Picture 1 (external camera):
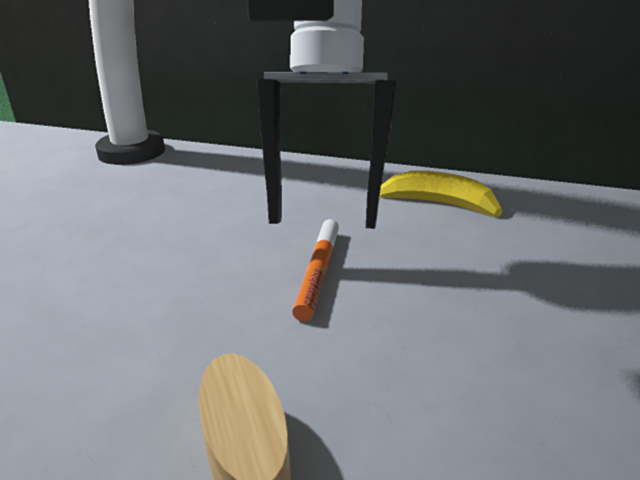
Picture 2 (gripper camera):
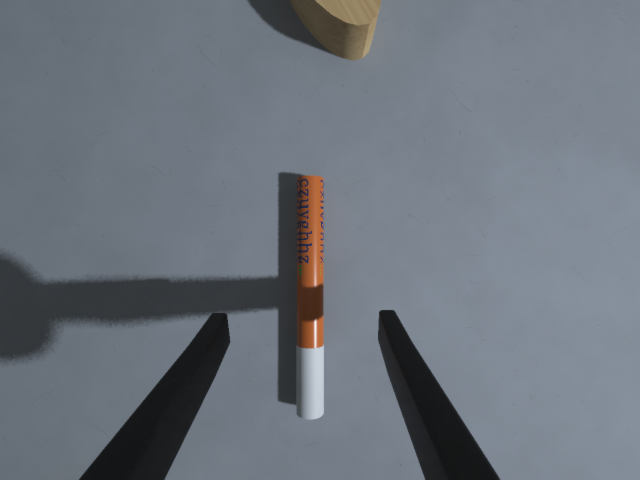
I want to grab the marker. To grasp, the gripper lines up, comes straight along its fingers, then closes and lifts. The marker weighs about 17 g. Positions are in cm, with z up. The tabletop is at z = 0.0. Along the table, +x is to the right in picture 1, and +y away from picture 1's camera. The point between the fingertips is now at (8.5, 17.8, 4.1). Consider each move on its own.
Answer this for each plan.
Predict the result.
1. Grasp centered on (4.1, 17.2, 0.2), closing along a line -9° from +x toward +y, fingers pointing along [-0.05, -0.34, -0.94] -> A finger hits the marker on the way in.
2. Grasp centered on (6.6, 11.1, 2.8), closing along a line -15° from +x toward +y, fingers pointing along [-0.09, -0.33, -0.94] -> The fingers miss it, and close on air.
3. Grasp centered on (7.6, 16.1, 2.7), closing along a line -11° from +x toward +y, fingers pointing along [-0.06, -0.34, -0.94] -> The fingers miss it, and close on air.
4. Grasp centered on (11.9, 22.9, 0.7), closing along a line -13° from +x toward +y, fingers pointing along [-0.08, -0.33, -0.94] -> It's held firmly, and lifts cleanly.
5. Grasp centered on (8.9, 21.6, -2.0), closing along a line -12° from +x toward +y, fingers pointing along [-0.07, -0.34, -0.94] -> A finger hits the table on the way in.
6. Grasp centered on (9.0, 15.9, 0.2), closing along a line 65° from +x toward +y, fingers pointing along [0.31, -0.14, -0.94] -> A finger hits the marker on the way in.
